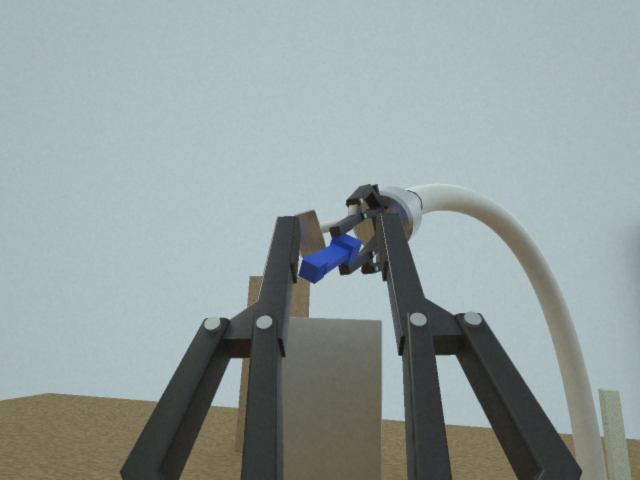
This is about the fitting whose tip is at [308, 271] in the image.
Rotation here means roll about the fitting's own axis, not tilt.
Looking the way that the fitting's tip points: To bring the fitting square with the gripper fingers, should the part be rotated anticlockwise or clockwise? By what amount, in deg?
32 degrees clockwise

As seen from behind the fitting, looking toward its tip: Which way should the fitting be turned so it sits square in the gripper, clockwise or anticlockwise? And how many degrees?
32 degrees clockwise

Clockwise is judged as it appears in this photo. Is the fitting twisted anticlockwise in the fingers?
no

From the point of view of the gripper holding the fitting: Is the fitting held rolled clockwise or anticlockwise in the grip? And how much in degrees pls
32 degrees anticlockwise
